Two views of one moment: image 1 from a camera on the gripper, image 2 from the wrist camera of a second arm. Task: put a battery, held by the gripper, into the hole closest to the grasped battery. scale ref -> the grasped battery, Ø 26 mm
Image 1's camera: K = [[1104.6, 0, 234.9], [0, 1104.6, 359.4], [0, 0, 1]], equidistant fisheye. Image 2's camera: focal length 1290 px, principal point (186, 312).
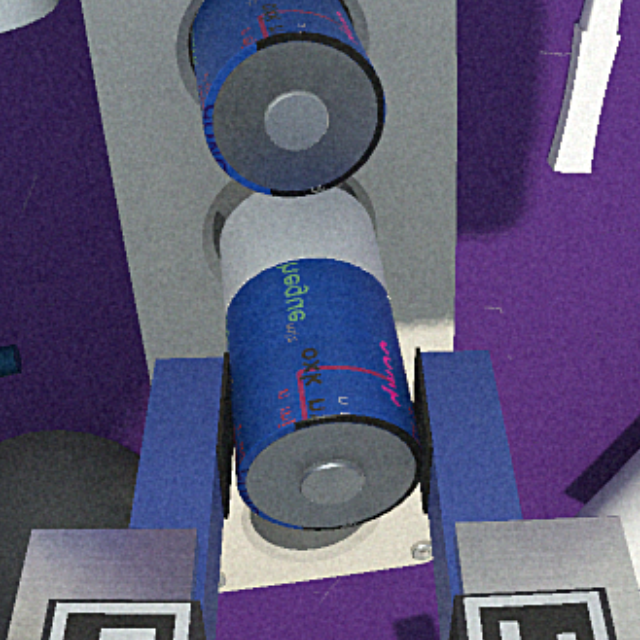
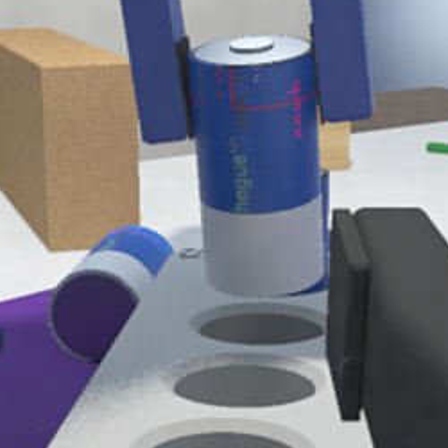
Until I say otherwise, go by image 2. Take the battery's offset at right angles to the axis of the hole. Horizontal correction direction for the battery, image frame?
left
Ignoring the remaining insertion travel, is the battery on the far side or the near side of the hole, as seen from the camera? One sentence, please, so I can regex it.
It is on the far side.
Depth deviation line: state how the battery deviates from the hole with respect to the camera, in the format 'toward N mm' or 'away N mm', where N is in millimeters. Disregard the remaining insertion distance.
away 4.8 mm
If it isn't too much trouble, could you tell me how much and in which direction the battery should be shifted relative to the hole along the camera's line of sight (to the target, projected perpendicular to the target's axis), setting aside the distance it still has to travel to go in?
4.8 mm toward the camera
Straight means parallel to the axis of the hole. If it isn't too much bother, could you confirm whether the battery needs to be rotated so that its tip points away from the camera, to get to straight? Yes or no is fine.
No
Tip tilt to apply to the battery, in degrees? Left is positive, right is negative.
+3°
